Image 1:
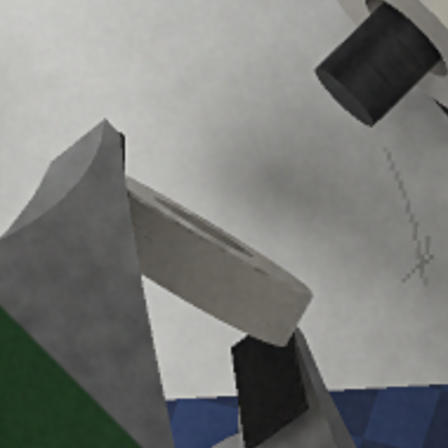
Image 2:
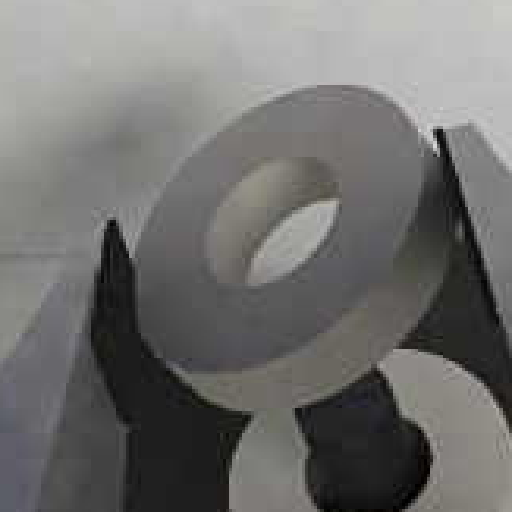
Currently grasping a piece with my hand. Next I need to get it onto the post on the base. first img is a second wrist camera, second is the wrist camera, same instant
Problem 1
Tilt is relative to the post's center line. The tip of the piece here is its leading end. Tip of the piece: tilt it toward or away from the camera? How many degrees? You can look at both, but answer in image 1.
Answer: Away, 6°
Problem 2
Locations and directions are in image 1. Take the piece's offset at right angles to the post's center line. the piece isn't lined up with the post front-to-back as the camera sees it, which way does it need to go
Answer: back, away from the camera
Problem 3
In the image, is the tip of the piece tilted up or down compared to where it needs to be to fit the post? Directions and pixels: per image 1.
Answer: up
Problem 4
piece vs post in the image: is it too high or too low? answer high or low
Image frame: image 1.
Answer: high
